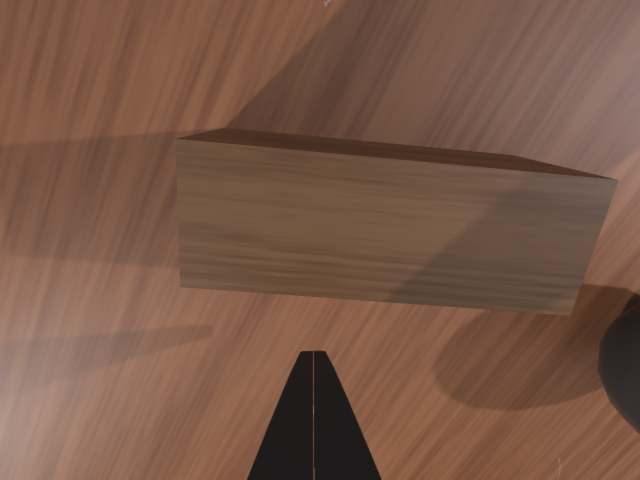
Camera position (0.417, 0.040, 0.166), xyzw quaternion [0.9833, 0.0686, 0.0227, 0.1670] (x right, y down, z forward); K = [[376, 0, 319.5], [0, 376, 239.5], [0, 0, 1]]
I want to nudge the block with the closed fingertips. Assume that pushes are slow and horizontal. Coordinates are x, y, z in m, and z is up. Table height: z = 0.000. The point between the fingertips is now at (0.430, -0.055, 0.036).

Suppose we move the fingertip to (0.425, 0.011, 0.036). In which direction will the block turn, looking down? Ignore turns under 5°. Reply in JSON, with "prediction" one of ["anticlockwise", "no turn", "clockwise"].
{"prediction": "clockwise"}

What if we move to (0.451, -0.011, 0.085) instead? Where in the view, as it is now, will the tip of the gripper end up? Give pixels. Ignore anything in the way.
(418, 340)

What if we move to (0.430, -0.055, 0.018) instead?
(312, 331)
